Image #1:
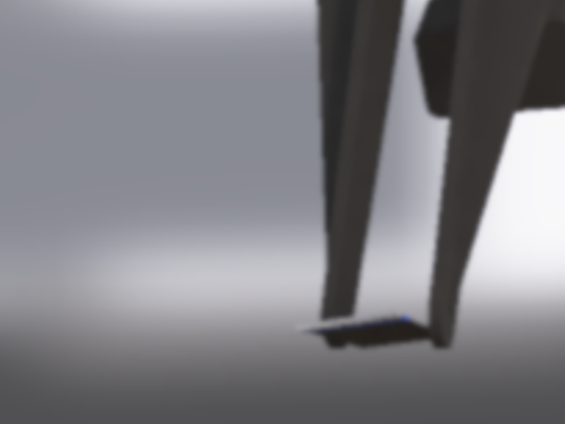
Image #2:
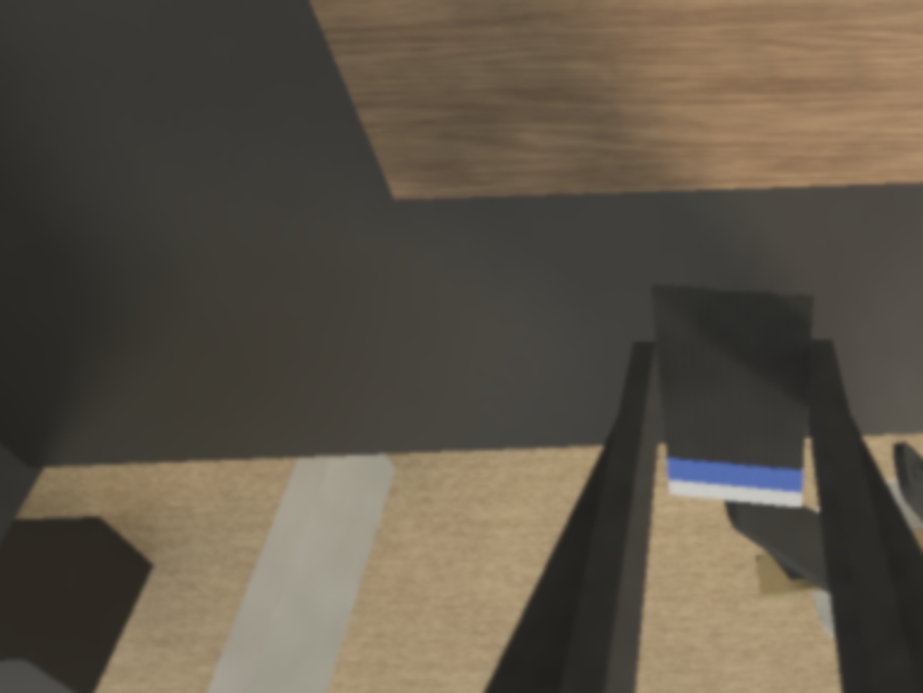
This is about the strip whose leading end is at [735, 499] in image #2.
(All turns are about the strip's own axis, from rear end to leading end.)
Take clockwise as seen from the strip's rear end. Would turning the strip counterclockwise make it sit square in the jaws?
Yes
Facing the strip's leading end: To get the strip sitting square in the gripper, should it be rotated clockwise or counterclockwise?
Clockwise
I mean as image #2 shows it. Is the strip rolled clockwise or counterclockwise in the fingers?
Clockwise
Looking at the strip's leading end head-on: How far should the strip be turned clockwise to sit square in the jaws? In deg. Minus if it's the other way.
7
